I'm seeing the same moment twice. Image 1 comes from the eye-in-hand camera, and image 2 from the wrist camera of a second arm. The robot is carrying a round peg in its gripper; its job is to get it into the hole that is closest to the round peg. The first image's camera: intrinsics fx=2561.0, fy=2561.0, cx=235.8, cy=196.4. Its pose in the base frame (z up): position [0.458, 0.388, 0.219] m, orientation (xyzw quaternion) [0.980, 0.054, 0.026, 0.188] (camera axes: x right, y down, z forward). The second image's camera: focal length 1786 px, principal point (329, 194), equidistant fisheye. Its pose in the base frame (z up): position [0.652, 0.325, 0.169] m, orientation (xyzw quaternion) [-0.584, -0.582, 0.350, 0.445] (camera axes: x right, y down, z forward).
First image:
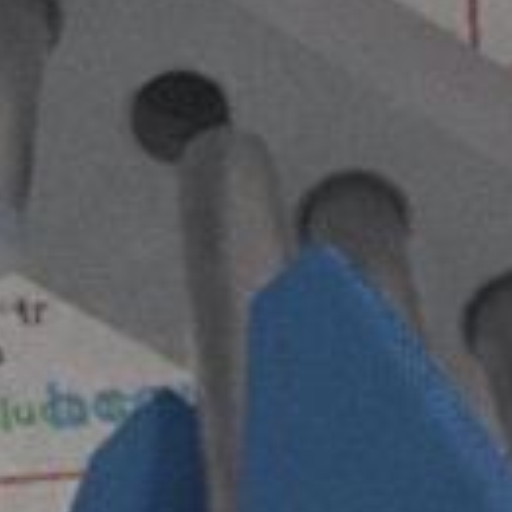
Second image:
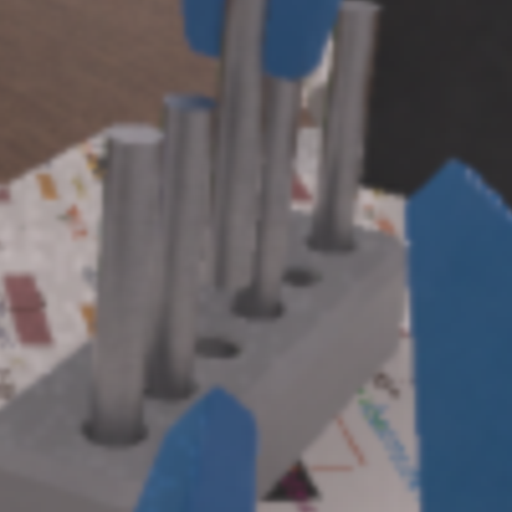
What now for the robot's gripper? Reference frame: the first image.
Shift the round peg 0.0025 m left. Then guide it straight in.
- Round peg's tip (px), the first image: (226, 173)
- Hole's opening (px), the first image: (180, 121)
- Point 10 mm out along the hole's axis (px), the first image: (182, 183)
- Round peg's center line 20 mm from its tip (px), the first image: (245, 329)
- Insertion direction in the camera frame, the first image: [-0.03, -0.37, 0.93]
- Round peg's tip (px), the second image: (227, 278)
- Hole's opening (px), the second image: (213, 344)
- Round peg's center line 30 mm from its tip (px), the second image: (248, 26)
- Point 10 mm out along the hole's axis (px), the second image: (220, 266)
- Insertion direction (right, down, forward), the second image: [-0.11, 0.93, 0.36]
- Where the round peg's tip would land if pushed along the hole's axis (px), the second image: (220, 354)
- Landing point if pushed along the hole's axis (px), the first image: (222, 114)

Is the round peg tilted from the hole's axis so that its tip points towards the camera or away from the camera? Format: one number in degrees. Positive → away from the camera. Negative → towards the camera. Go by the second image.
1
